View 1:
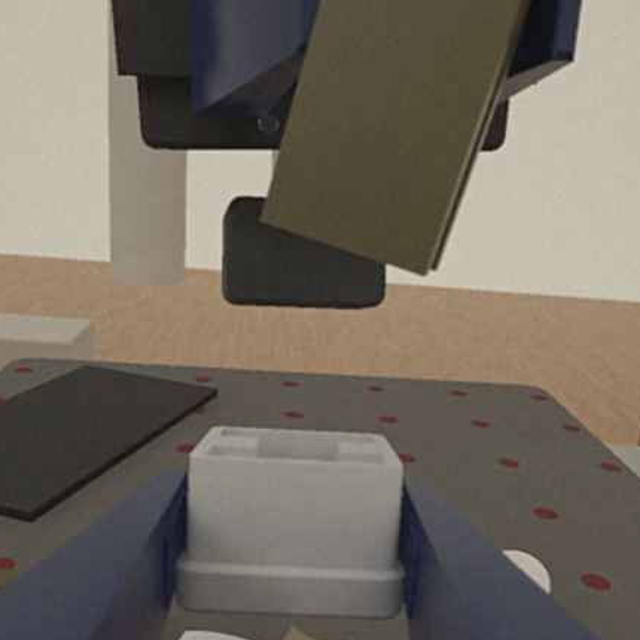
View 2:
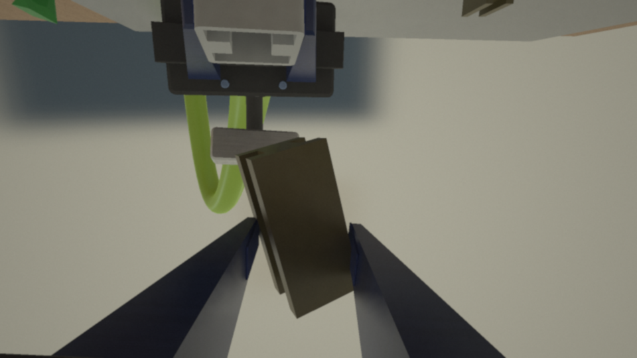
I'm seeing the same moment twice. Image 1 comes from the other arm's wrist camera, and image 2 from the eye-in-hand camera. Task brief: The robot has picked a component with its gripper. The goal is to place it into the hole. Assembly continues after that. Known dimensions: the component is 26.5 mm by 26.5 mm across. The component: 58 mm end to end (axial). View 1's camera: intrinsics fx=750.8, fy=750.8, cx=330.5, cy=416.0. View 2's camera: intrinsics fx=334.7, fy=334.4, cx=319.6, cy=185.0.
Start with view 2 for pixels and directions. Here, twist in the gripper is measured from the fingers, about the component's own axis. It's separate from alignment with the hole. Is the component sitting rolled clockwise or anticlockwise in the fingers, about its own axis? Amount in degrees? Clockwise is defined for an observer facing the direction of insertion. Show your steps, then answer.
Across its leading end, its midline runs from (242, 157) to (311, 137)
Square in the fingers, that would run from (242, 155) to (314, 138)
So it's rolled about 24° clockwise
Answer: Clockwise, 24°
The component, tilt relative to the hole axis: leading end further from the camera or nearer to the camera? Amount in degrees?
Nearer, 11°
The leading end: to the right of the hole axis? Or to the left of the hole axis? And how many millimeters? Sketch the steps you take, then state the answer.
Leading end at (277, 146), hole at (251, 49)
Gap along the axis ≈ 33.8 mm
Pushed straight in, it lands at (275, 50)
Its miss has a component of 23.4 px to the right
Scale that way ≈ 2.91 px/mm
Offset = 23.4 / 2.91 = 8.0 mm
Answer: Right, 8.0 mm
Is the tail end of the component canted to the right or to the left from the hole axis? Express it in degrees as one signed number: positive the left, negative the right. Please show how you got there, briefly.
Leading end at (277, 146)
50 mm back along its center line: (310, 270)
If it were straight, that would be at (281, 285)
The difference has a component of 31.4 px to the right
At about 2.65 px/mm, that's 31.4 / 2.65 = 11.8 mm
Its tail end leans asin(11.8 / 50) = 14° that way, so its leading end points to the left
Answer: -14
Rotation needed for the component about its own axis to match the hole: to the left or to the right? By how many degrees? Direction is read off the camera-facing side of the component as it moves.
Left, 13°
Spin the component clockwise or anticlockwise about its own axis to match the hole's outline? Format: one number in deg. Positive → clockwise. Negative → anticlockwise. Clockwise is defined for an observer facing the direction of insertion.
-13
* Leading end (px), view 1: (356, 247)
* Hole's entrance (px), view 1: (297, 444)
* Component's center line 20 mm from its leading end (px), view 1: (395, 125)
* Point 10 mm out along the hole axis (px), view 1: (300, 386)
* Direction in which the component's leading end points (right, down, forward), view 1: [-0.30, 0.91, 0.28]
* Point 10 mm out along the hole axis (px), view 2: (252, 78)
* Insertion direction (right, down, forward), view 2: [-0.02, -1.00, -0.04]
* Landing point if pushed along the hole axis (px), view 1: (344, 447)
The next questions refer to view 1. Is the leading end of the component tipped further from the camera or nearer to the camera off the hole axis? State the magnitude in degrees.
Further, 10°
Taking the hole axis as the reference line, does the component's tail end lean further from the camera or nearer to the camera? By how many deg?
Nearer, 10°
